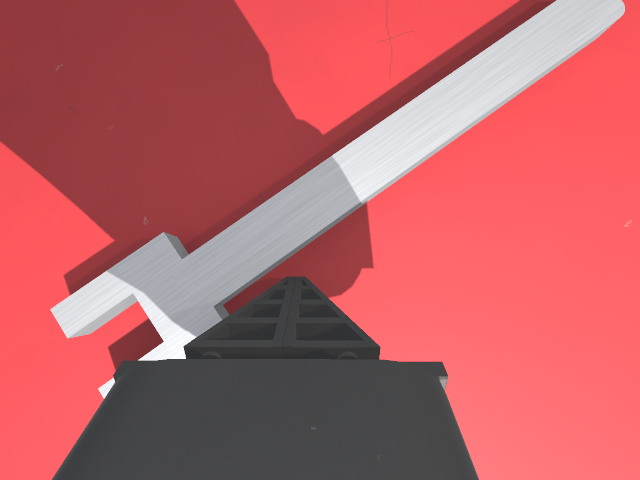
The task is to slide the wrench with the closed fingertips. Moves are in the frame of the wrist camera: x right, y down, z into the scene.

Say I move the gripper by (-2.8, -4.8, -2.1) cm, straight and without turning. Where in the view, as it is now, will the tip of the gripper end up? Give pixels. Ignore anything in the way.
(214, 157)

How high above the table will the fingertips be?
3.2 cm

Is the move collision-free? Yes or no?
No
